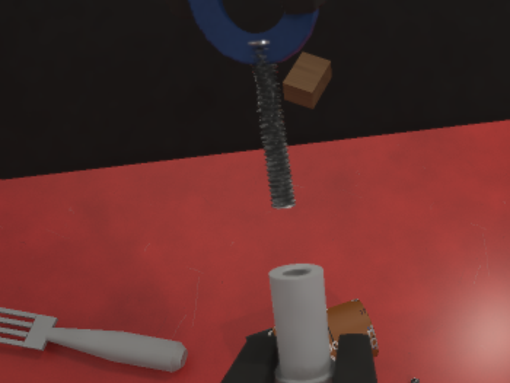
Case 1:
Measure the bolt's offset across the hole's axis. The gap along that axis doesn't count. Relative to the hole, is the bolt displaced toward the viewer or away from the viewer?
Away from the viewer
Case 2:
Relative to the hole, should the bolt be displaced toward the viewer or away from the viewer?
Toward the viewer
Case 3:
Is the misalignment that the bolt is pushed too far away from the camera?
Yes
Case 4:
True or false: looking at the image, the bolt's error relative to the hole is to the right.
False
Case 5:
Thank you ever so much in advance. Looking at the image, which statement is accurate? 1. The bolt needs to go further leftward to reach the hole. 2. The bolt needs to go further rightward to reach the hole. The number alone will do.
2
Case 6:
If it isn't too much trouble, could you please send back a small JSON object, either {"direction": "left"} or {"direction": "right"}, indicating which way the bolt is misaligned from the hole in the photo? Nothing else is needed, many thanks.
{"direction": "left"}
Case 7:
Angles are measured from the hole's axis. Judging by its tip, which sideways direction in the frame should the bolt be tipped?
Left
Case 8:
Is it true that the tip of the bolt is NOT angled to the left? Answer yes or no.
yes
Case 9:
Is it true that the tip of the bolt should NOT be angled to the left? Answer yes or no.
no
